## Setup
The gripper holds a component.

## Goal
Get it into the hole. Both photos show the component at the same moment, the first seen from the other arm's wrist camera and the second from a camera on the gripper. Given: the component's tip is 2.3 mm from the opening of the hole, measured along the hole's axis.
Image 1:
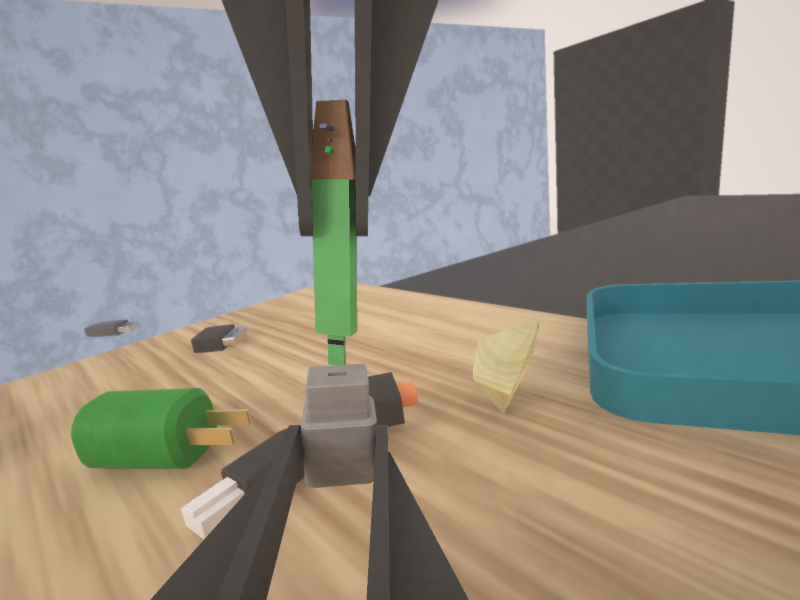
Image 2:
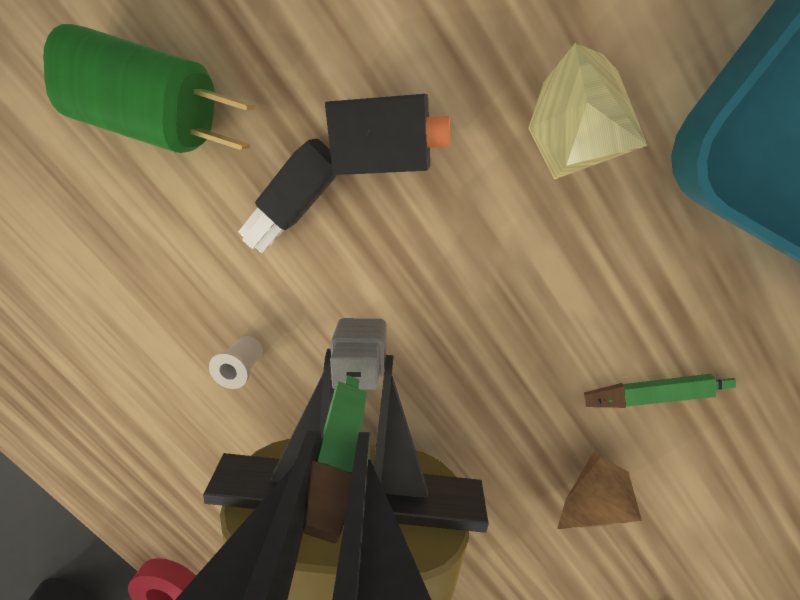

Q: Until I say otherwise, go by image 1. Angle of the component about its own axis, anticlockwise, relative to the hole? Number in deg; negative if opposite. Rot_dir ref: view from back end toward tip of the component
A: -23
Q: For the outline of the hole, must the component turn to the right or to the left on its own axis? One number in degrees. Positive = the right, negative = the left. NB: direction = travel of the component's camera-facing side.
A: 23
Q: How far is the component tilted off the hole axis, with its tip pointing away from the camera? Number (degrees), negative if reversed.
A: -3
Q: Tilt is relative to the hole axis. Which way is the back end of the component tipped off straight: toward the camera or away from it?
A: The back end is tipped away from the camera.
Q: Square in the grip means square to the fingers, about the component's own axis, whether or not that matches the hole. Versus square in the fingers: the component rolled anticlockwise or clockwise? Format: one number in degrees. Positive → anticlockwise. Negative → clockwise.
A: -21
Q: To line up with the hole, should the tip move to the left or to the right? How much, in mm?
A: 0.0 mm
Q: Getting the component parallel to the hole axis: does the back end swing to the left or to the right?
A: Left
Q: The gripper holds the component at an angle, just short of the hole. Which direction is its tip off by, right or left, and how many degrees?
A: Left, 2 degrees
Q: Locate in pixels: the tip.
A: (337, 364)
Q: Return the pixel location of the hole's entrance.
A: (337, 374)
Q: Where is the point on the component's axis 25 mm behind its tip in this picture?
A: (335, 249)
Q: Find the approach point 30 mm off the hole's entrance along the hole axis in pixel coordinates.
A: (330, 237)
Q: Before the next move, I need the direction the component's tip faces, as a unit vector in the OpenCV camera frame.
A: [-0.01, 0.98, 0.22]
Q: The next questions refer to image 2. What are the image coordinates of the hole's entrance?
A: (353, 374)
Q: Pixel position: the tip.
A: (353, 378)
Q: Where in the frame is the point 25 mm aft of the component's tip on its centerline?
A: (342, 432)
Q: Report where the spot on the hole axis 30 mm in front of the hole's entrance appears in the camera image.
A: (337, 445)
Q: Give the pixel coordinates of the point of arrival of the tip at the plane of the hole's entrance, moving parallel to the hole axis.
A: (354, 374)
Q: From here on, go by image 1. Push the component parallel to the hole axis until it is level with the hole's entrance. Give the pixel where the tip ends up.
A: (337, 374)
